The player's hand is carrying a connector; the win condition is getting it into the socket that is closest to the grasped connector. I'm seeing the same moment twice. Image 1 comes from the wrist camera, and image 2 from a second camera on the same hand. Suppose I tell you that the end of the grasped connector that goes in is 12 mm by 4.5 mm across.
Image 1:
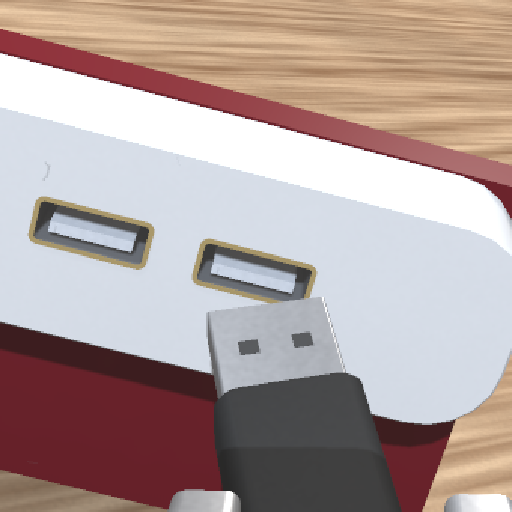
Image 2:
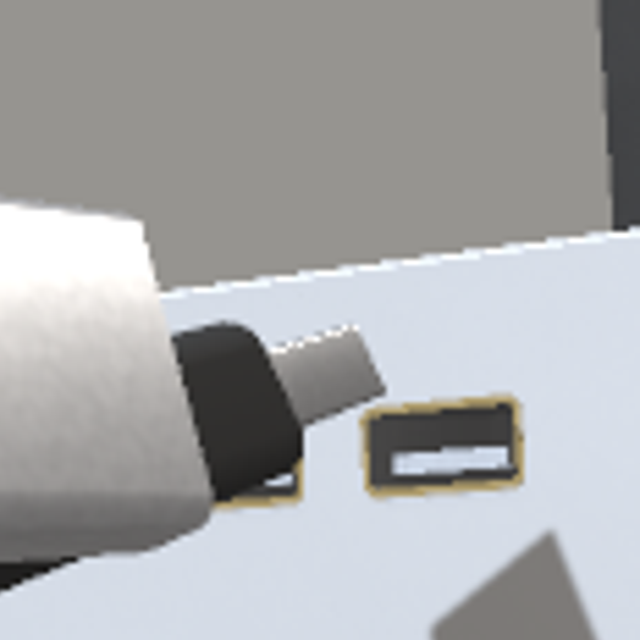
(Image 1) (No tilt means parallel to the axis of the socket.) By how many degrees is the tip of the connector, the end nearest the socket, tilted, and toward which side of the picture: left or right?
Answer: 15° to the left
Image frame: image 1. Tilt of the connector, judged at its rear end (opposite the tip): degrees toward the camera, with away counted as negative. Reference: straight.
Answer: -14°
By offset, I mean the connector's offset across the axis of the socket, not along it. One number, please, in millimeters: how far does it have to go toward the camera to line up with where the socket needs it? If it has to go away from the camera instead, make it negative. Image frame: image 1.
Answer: -3.1 mm
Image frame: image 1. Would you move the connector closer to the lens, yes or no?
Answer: No
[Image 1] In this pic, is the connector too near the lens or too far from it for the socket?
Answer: Too near
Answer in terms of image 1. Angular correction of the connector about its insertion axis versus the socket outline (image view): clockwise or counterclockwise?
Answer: clockwise
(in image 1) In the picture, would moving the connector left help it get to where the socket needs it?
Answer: Yes
